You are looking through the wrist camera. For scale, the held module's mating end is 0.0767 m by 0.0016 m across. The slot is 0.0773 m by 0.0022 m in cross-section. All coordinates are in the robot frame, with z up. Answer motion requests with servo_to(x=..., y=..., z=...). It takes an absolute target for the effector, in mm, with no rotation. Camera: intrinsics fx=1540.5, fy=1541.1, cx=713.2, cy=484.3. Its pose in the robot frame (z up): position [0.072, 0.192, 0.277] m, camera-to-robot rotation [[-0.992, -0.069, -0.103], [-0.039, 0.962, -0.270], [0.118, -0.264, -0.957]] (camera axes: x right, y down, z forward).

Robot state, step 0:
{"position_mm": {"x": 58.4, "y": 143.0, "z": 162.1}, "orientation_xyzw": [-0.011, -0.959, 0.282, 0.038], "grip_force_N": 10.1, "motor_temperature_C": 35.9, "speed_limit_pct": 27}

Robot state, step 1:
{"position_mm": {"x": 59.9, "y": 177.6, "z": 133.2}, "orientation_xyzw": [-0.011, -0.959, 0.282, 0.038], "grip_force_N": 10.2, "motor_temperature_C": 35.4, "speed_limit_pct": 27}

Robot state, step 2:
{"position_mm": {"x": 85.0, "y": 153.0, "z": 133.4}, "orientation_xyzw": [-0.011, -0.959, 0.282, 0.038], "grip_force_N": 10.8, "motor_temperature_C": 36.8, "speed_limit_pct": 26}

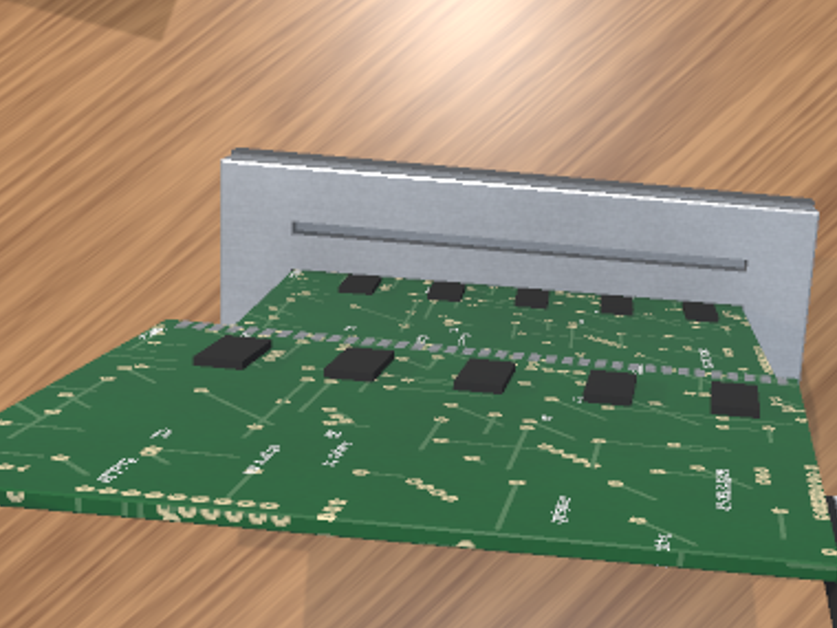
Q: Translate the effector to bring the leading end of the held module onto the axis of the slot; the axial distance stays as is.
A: servo_to(x=83.5, y=152.2, z=133.9)

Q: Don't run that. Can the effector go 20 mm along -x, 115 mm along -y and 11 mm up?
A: servo_to(x=65.0, y=38.0, z=144.4)

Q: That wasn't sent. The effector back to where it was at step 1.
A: servo_to(x=59.9, y=177.6, z=133.2)

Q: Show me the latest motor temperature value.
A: 36.8 C
